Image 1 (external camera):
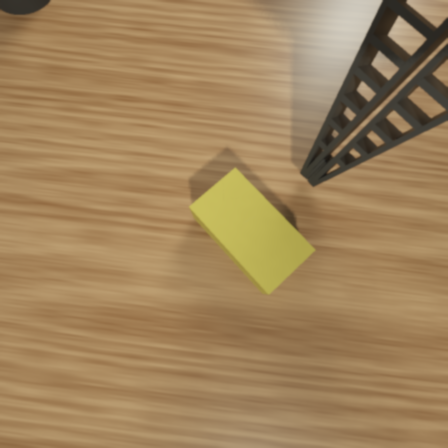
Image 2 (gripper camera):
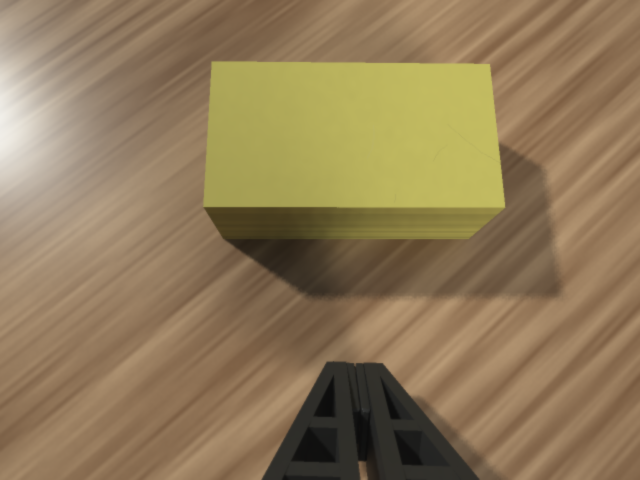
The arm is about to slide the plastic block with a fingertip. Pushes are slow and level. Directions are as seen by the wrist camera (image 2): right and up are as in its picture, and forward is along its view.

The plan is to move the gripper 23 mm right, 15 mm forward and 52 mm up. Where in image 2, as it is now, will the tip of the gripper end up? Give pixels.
(443, 160)

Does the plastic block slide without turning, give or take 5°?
No

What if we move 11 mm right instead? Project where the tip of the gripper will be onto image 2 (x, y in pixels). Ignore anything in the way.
(403, 385)

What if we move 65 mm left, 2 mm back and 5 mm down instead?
(50, 411)

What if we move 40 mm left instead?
(169, 385)
